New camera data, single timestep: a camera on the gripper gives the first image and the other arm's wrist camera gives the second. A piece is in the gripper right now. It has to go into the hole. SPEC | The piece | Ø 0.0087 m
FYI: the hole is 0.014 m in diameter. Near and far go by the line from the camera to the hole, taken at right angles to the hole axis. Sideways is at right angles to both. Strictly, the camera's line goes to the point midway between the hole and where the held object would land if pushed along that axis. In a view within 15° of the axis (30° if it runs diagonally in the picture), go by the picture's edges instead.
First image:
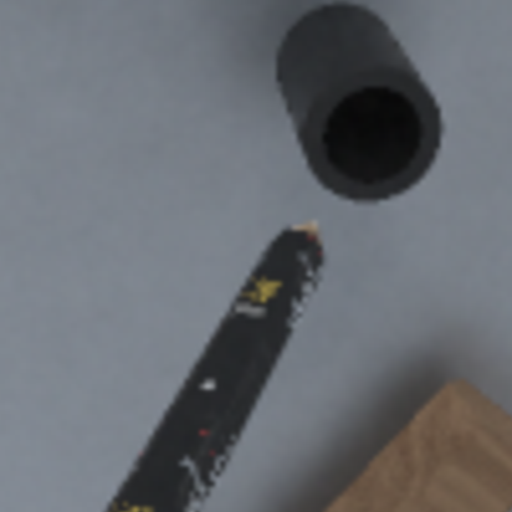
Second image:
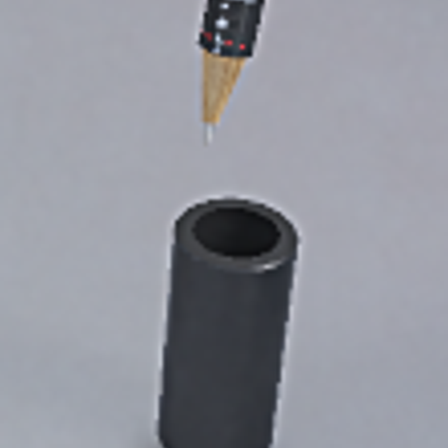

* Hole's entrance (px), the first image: (372, 135)
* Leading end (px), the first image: (314, 223)
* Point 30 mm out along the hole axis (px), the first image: (404, 198)
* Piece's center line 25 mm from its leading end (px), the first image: (283, 278)
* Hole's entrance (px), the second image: (236, 232)
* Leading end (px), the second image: (204, 145)
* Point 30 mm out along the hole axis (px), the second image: (254, 65)
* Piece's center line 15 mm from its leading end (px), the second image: (224, 55)
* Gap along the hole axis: 8 mm
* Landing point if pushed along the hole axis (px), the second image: (200, 186)
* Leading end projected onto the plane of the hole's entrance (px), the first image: (308, 206)
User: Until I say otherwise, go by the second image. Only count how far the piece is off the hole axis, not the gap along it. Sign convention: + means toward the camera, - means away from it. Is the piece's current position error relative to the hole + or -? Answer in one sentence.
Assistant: The error is -.
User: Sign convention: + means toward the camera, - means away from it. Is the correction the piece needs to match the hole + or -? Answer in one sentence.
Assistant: The correction is +.
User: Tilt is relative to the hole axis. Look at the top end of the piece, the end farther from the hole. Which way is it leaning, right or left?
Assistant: Right
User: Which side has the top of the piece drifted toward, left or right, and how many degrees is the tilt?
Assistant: Right, 7°
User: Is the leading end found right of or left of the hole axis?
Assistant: Left
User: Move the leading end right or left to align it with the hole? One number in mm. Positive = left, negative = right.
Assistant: -6
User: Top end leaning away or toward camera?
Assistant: away
